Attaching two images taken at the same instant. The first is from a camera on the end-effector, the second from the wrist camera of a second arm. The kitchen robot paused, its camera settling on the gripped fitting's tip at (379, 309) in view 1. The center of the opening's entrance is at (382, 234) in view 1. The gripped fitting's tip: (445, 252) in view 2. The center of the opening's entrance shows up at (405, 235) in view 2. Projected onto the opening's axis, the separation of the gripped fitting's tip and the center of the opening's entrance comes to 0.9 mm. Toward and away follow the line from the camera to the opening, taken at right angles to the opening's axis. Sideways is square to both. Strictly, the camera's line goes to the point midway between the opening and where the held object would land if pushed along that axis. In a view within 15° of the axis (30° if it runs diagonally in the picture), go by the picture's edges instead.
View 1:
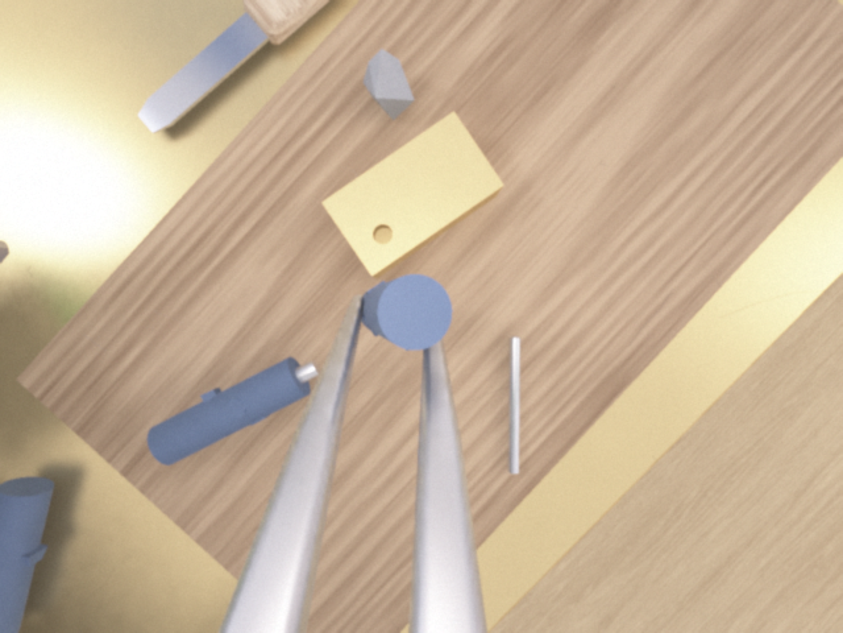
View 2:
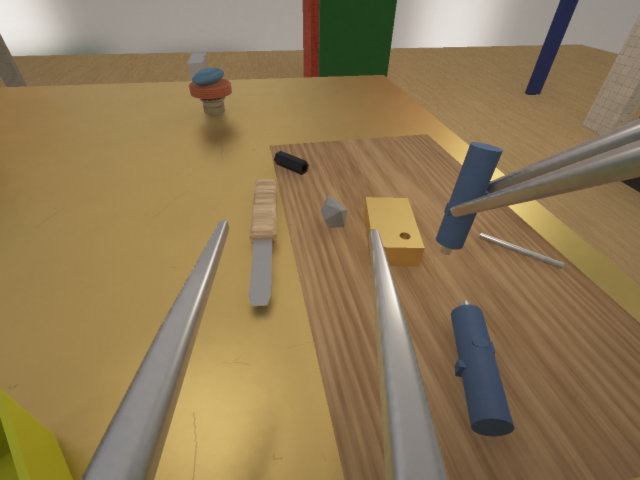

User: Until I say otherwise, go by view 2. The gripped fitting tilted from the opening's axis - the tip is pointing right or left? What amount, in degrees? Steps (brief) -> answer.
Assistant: Tip at (445, 252)
50 mm back along its center line: (471, 184)
If it were straight, that would be at (466, 189)
The difference has a component of 4.9 px right
At about 1.77 px/mm, that's 4.9 / 1.77 = 2.8 mm
Its rear end leans asin(2.8 / 50) = 3° that way, so its tip points left
Final answer: Left, 3°
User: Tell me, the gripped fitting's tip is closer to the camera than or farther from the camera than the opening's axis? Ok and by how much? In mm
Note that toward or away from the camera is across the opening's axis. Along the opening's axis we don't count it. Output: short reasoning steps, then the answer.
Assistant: Tip at (445, 252), opening at (405, 235)
Gap along the axis ≈ 0.9 mm
Pushed straight in, it lands at (444, 253)
Its miss has a component of 7.0 px closer to the camera
Scale that way ≈ 0.87 px/mm
Offset = 7.0 / 0.87 = 8.0 mm
Final answer: Closer, 8.0 mm
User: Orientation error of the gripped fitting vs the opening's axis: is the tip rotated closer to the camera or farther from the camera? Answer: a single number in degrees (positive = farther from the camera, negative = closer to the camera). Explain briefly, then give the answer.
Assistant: If it were straight, the gripped fitting would be seen about 52° from end-on
It's seen about 64° from end-on
Its rear end leans 64 - 52 = 12° farther from the camera, so its tip points closer to the camera
Final answer: -12
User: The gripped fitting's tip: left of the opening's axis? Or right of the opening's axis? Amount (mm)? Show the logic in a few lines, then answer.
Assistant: Tip at (445, 252), opening at (405, 235)
Gap along the axis ≈ 0.9 mm
Pushed straight in, it lands at (444, 253)
Its miss has a component of 43.0 px right
Scale that way ≈ 1.47 px/mm
Offset = 43.0 / 1.47 = 29.3 mm
Final answer: Right, 29.3 mm
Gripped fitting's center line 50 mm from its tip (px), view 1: (399, 311)
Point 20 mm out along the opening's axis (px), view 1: (377, 224)
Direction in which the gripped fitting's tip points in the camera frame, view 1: [-0.21, -0.02, 0.98]
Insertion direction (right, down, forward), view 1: [0.00, -0.02, 1.00]
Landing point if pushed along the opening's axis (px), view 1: (379, 309)
